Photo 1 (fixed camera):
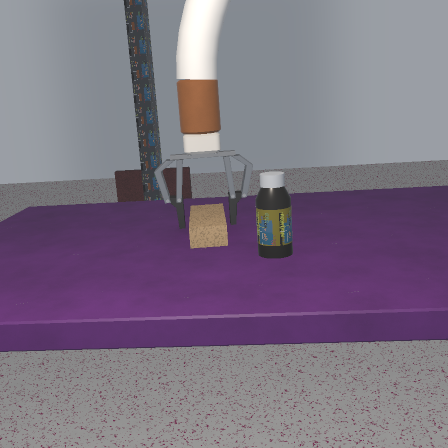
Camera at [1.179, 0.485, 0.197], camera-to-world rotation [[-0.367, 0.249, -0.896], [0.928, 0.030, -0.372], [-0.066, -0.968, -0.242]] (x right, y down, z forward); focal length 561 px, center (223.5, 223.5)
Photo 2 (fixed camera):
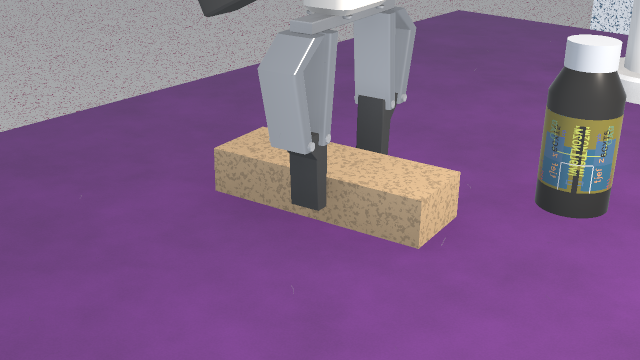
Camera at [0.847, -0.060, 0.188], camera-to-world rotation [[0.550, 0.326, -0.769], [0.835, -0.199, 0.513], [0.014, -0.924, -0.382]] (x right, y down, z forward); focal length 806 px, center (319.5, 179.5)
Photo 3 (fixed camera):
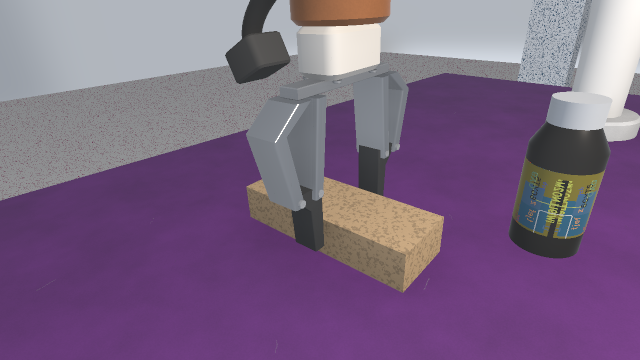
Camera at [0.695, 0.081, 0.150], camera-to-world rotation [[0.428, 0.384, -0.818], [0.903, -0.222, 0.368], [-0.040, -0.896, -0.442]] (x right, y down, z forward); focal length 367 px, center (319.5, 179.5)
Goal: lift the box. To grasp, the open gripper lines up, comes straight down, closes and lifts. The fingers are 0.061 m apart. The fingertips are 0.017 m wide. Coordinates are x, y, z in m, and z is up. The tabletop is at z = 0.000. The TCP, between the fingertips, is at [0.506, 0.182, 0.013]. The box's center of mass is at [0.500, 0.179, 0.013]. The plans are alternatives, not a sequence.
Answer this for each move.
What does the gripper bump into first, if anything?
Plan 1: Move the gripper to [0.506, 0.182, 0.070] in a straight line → Nothing
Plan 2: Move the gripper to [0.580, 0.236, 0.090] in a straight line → Nothing
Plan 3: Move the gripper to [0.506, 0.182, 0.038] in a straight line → Nothing
